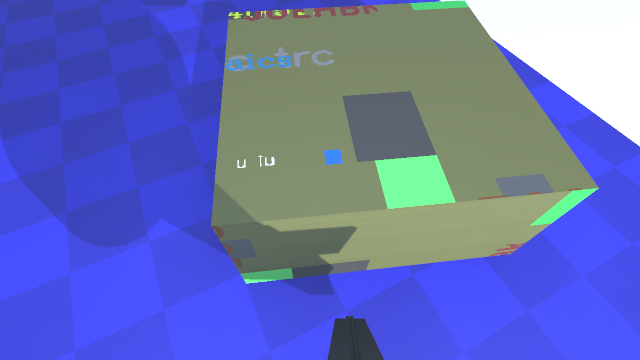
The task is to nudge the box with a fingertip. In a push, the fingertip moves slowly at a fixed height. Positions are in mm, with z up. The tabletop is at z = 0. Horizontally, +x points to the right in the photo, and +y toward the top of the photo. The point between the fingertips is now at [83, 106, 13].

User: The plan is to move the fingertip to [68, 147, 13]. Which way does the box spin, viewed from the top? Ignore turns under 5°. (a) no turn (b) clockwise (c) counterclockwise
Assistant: b

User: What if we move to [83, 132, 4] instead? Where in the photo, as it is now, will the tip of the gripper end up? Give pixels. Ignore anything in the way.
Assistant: [343, 260]

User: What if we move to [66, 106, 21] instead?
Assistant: [294, 325]

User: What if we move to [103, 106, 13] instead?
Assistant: [413, 329]
